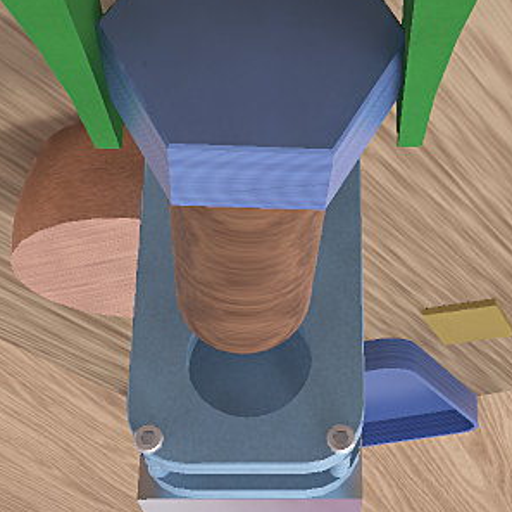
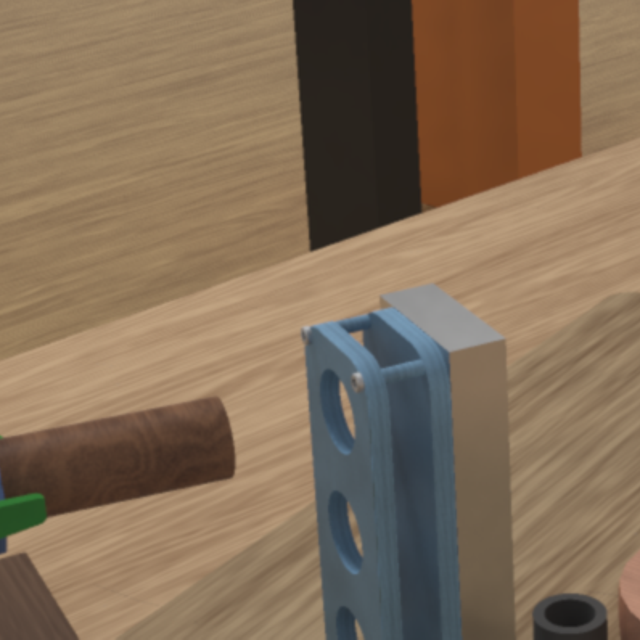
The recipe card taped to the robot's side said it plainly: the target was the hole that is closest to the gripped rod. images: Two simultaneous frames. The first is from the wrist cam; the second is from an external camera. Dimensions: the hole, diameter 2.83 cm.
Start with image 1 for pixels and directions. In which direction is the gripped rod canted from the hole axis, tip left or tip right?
left
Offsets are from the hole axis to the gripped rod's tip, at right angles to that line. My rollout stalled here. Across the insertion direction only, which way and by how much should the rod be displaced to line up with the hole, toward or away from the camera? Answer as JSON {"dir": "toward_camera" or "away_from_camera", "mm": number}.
{"dir": "away_from_camera", "mm": 0.8}
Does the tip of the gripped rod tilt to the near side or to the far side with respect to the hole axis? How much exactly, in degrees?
far side, 1°
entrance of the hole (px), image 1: (249, 356)
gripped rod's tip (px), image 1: (243, 290)
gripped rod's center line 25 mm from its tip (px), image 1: (246, 235)
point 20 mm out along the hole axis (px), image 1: (244, 322)
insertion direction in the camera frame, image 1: [-0.02, 0.46, 0.89]
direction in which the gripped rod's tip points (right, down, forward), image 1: [-0.08, 0.45, 0.89]
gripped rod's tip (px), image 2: (223, 437)
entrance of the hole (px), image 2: (337, 411)
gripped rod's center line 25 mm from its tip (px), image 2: (145, 453)
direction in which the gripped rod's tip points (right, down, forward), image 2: [0.92, -0.16, 0.36]
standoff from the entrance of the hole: 38.7 mm
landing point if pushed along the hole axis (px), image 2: (336, 409)
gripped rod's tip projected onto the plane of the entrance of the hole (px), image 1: (252, 359)
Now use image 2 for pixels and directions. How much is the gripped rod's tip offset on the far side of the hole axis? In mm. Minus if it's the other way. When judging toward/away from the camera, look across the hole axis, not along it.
0.3
